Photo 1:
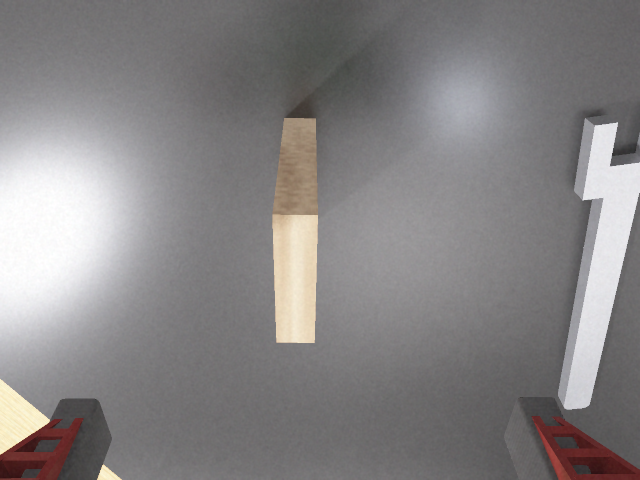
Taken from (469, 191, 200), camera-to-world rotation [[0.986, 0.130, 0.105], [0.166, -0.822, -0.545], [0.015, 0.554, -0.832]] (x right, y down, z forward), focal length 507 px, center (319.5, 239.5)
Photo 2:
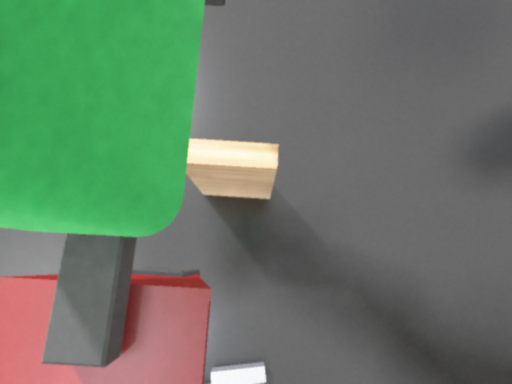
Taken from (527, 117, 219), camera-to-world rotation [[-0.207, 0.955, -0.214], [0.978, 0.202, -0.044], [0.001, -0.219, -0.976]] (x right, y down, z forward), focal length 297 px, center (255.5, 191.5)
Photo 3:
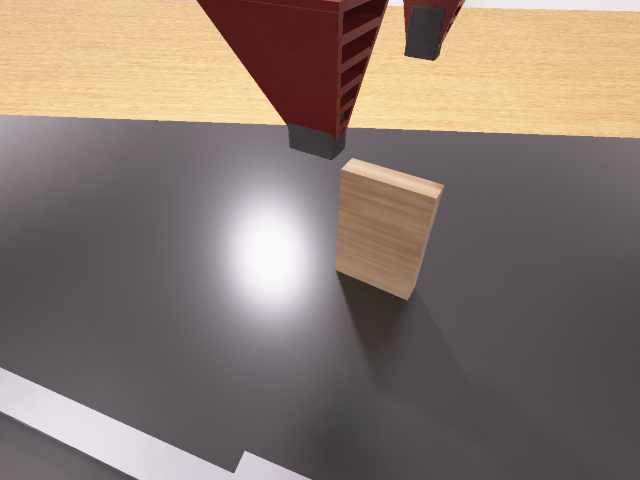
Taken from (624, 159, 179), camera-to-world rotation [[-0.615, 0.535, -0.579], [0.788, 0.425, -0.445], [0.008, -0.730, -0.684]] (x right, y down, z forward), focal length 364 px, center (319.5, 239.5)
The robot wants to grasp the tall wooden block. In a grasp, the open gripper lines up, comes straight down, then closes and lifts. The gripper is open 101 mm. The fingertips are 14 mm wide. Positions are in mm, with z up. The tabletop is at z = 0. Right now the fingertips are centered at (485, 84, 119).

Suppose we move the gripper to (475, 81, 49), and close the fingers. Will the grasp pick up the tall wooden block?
Yes
